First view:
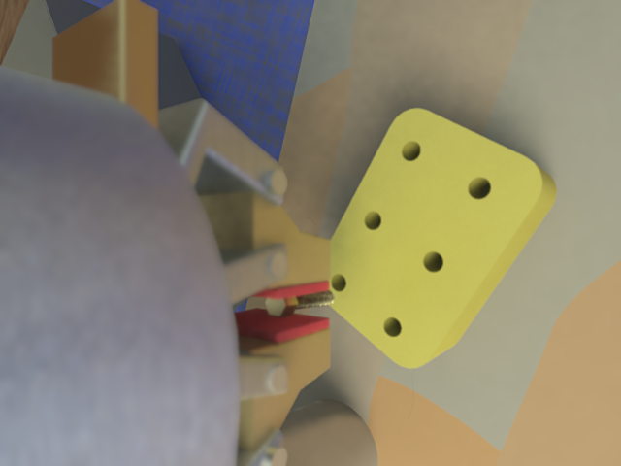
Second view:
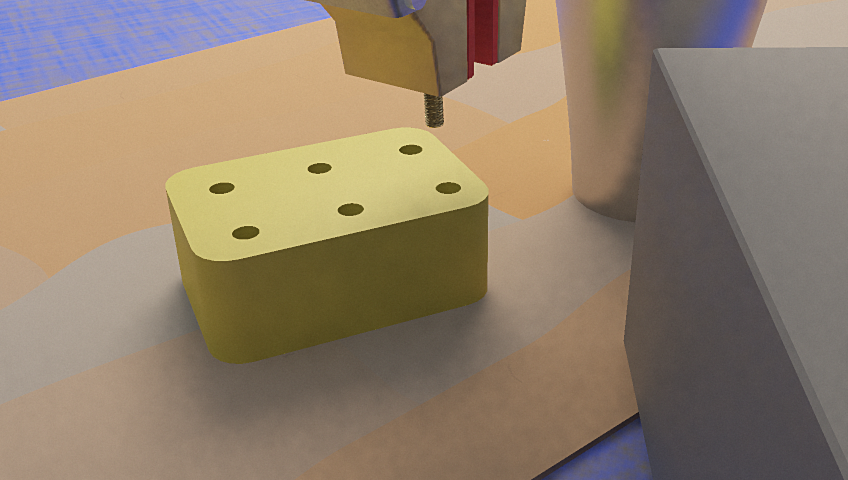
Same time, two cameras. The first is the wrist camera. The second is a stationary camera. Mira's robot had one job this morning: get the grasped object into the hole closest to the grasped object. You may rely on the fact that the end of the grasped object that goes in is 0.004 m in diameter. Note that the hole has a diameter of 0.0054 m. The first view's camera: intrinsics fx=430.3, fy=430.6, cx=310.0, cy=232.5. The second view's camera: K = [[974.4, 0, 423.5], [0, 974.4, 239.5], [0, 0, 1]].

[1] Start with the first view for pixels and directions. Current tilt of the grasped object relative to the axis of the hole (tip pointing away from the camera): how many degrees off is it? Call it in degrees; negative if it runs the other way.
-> +0.8
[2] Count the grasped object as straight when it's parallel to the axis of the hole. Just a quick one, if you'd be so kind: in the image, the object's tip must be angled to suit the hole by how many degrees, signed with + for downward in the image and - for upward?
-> -3.2°
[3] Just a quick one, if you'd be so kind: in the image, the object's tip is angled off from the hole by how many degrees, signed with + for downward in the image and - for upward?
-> +3.2°
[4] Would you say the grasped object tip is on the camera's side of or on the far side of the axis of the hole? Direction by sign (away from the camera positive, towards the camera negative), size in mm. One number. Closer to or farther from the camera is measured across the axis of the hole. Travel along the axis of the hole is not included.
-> -4.1
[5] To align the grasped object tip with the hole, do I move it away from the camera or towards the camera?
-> away
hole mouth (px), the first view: (338, 282)
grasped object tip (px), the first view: (328, 297)
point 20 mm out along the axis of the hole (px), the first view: (297, 289)
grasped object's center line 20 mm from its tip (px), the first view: (279, 302)
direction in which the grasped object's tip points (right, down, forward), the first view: [0.59, 0.06, 0.80]
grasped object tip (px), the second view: (434, 124)
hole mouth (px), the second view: (448, 188)
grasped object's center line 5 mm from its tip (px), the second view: (433, 101)
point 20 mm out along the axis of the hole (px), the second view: (447, 98)
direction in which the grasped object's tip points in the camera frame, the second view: [0.06, 0.83, 0.55]
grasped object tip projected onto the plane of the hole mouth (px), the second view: (435, 177)
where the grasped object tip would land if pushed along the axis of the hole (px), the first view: (352, 292)
